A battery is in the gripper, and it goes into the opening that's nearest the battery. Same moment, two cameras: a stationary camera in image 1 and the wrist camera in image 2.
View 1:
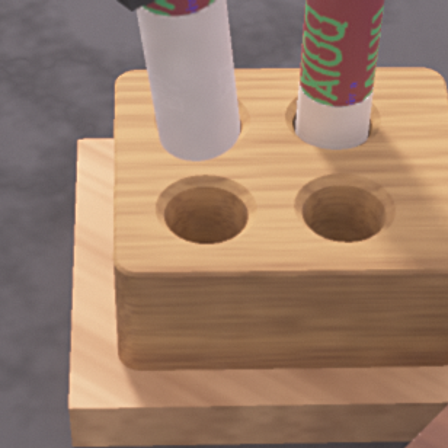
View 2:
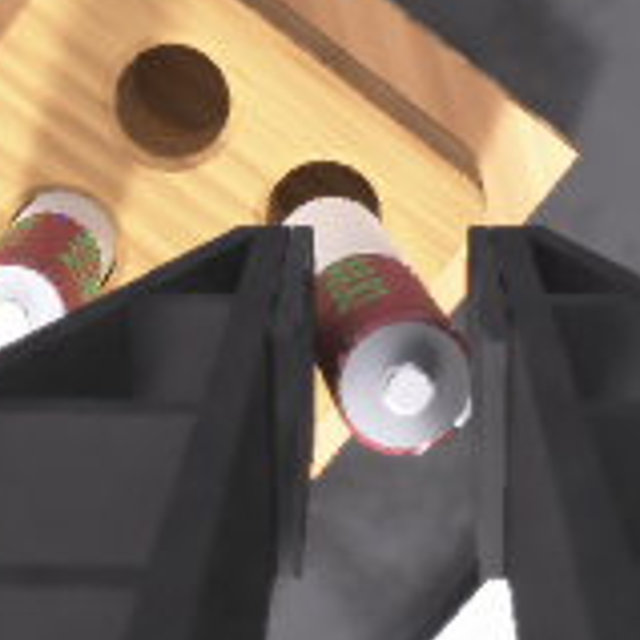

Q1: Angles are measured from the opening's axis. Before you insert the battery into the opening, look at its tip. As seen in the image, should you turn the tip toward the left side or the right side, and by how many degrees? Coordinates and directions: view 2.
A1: The right side, 9 degrees
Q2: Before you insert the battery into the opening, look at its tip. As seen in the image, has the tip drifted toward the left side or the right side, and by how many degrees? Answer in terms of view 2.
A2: The left side, 9 degrees
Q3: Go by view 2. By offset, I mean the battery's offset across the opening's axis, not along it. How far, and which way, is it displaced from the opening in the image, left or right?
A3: 1.1 mm right
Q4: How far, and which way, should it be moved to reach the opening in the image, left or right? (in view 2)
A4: 1.1 mm left
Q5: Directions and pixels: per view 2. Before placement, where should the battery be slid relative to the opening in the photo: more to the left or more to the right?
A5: It should be slid more to the left.
